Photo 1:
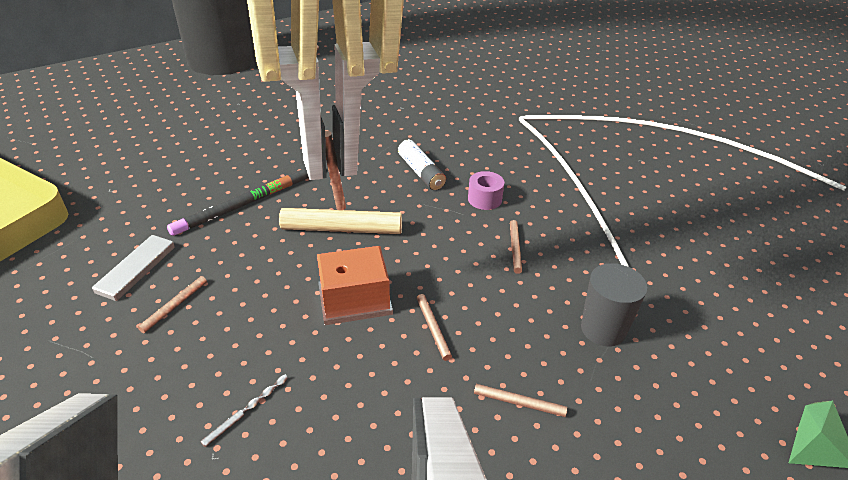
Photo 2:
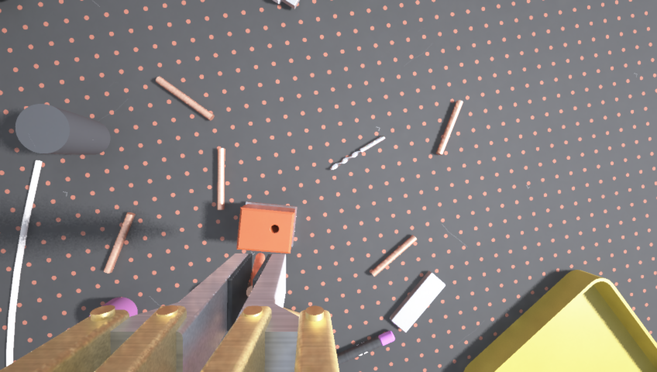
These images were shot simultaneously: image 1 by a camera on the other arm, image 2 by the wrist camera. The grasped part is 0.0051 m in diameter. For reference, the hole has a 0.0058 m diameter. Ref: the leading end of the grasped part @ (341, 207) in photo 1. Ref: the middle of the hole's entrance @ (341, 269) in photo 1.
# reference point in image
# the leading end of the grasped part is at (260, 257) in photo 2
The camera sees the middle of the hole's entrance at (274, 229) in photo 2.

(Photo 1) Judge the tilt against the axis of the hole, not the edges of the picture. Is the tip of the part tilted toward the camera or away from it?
away
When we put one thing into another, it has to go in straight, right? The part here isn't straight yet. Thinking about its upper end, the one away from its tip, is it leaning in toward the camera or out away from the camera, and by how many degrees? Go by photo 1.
In toward the camera, 2 degrees.
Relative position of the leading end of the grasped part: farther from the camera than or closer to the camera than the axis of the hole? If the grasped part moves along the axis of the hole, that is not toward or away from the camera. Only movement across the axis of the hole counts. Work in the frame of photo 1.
Farther
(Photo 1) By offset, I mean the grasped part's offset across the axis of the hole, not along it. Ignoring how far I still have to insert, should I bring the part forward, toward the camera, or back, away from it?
I should bring it forward.
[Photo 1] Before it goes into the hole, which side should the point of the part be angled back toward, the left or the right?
It should be angled back toward the left.
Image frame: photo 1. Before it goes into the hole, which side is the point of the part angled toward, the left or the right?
It's angled toward the right.
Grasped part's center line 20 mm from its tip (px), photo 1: (335, 177)
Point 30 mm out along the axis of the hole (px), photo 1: (337, 227)
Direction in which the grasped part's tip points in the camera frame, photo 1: [0.06, 0.72, 0.69]
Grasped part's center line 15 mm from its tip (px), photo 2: (258, 266)
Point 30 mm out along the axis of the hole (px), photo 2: (269, 239)
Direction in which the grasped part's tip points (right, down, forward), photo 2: [-0.19, -0.02, 0.98]
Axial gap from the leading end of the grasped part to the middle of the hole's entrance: 36.0 mm
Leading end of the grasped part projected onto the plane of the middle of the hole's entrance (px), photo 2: (268, 241)
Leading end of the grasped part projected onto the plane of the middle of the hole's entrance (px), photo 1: (345, 257)
